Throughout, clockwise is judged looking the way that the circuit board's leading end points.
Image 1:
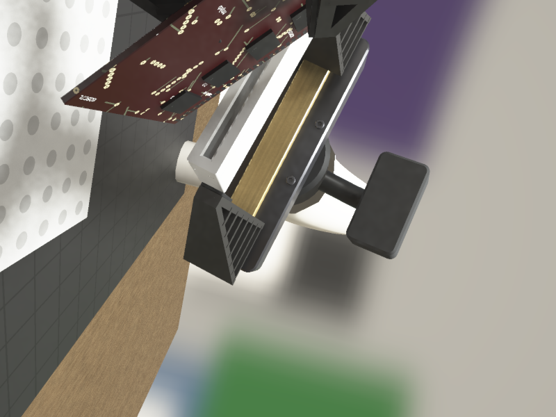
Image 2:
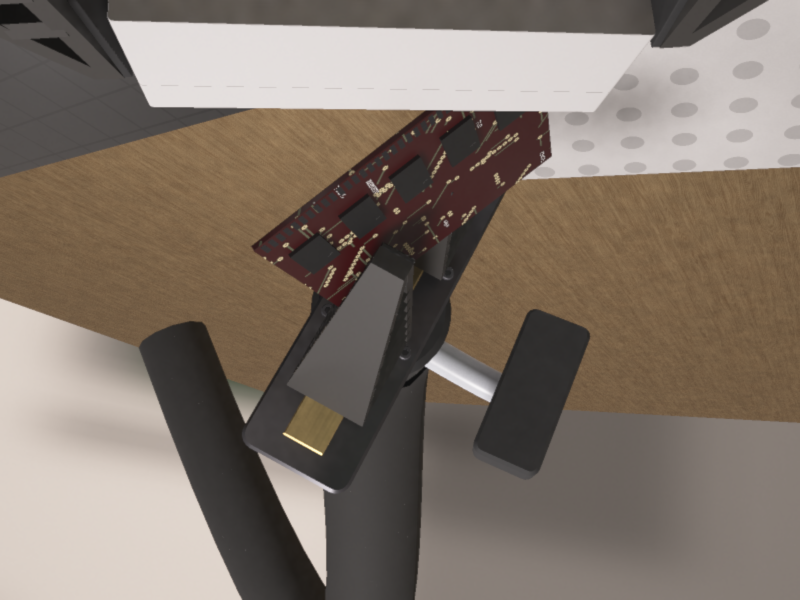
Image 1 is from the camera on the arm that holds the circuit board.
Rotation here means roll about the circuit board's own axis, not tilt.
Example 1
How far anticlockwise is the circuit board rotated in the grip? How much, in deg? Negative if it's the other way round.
29
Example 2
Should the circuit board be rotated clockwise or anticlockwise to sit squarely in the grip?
Clockwise
